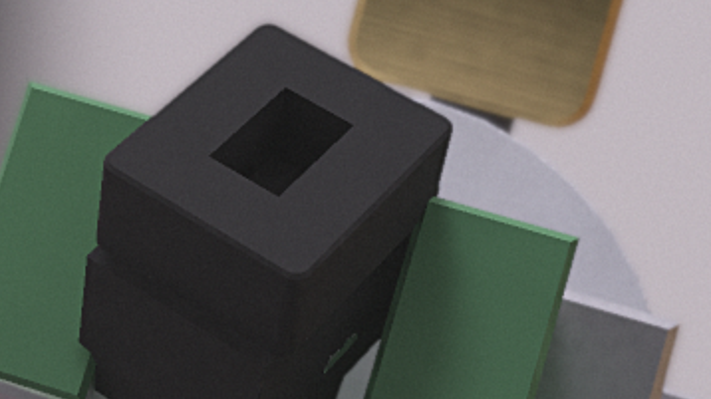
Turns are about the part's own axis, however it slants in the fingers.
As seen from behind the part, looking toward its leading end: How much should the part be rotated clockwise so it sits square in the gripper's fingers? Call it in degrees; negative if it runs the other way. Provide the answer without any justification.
18
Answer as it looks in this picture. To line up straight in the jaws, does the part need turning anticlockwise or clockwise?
anticlockwise
